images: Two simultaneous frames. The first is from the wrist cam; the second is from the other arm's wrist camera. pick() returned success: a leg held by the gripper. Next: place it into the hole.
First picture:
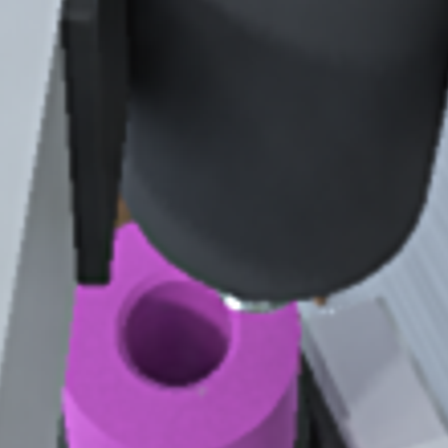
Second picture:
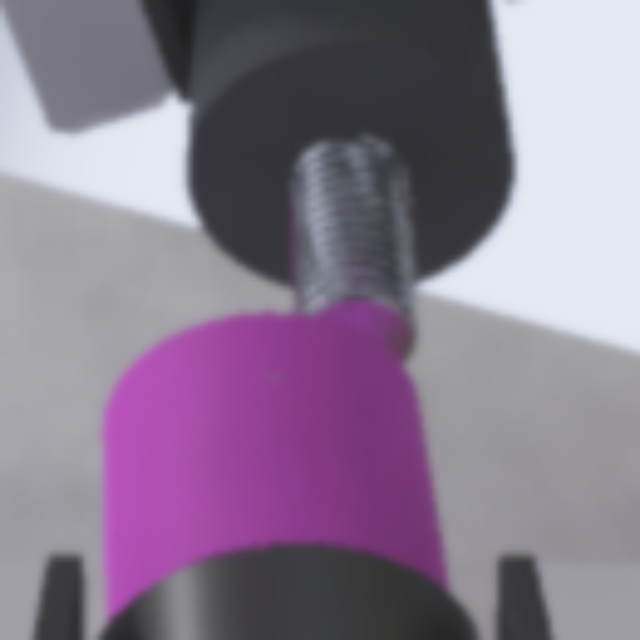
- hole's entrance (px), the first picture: [178, 328]
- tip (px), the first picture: [256, 267]
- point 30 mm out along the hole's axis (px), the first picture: [171, 173]
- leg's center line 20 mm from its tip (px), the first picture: [273, 153]
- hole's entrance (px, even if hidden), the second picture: [262, 425]
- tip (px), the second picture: [356, 342]
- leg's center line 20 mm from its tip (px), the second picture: [350, 178]
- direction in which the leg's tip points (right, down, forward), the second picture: [-0.01, 0.64, -0.77]
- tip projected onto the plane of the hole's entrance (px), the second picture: [367, 418]
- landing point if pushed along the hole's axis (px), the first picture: [255, 306]
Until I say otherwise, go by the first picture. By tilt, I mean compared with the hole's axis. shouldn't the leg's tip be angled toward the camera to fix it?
no
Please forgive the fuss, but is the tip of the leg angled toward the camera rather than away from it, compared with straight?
Yes
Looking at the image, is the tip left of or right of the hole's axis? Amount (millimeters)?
8 mm right
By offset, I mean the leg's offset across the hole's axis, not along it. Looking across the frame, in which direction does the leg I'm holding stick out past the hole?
To the right.
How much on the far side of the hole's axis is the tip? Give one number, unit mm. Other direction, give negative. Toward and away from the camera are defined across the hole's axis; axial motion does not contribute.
2
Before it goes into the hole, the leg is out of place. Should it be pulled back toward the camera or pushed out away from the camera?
Pulled back
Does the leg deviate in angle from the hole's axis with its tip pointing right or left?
left
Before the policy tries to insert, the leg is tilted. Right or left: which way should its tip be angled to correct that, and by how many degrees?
Right, 4 degrees
